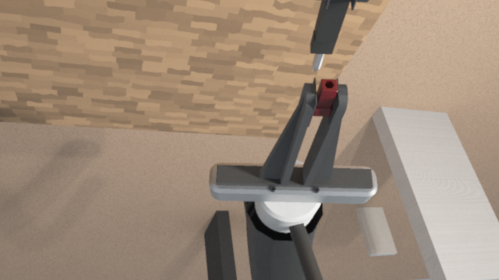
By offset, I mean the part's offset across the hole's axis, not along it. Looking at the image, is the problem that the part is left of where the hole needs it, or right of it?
It's left of it.
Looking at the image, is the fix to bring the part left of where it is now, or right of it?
The fix is to bring it right.
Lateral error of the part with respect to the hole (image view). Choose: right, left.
Left
